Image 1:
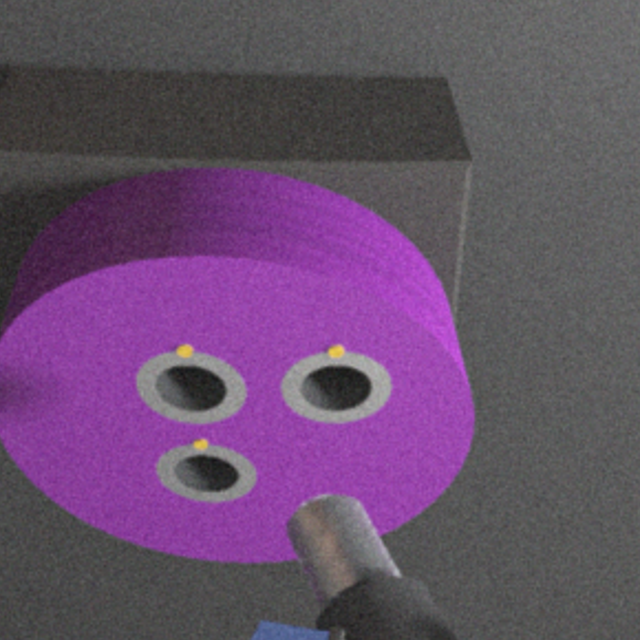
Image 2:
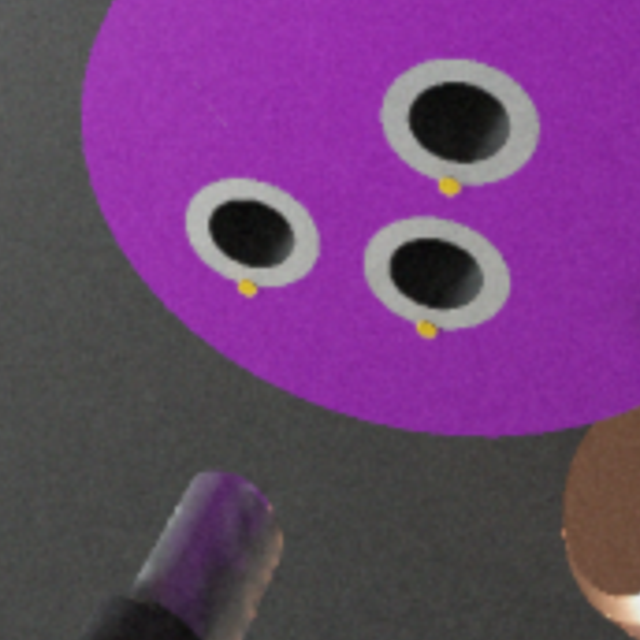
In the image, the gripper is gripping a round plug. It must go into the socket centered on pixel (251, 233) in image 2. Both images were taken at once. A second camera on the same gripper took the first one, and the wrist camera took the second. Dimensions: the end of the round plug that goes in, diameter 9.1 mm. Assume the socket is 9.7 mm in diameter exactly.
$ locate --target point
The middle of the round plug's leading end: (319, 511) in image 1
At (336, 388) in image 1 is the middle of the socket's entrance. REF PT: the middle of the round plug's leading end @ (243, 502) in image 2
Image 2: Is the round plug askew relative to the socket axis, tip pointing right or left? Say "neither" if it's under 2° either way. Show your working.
Tip at (243, 502)
10 mm back along its center line: (186, 614)
If it were straight, that would be at (220, 630)
The difference has a component of 37.3 px left
At about 12.98 px/mm, that's 37.3 / 12.98 = 2.9 mm
Its rear end leans asin(2.9 / 10) = 17° that way, so its tip points right
So: right

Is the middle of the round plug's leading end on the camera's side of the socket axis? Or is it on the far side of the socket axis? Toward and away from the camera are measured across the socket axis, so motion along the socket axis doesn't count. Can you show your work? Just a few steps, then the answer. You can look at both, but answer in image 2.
Image 2: tip at (243, 502), socket at (251, 233)
Image 1: tip at (319, 511), socket at (336, 388)
Let g be the gap along the axis, d the offset away from image 2's camera, and s the offset to the right in image 2
s ≈ 4.3 mm
In image 2 it looks 21.2 mm out along the axis: 0.72 g + 0.7 d - 0.02 s = 21.2
In image 1 it looks 14.1 mm out along the axis: 0.75 g - 0.66 d - 0.1 s = 14.1
Solving: g = 24.2 mm, d = 5.5 mm
So: far side

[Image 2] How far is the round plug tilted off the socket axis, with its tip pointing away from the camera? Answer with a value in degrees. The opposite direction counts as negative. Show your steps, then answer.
If it were straight, the round plug would be seen about 57° from end-on
It's seen about 60° from end-on
Its rear end leans 60 - 57 = 3° away from the camera, so its tip points towards the camera
So: -3

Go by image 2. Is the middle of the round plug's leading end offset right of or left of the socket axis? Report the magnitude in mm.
right, 4.3 mm
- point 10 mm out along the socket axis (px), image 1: (342, 445)
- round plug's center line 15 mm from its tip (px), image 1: (375, 617)
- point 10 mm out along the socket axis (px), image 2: (234, 309)
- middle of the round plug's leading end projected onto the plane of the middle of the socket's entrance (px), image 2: (282, 281)
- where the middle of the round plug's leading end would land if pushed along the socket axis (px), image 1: (307, 359)

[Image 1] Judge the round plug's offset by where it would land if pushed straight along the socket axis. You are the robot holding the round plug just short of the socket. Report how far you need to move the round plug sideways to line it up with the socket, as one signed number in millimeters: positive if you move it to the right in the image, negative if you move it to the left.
+3.6 mm
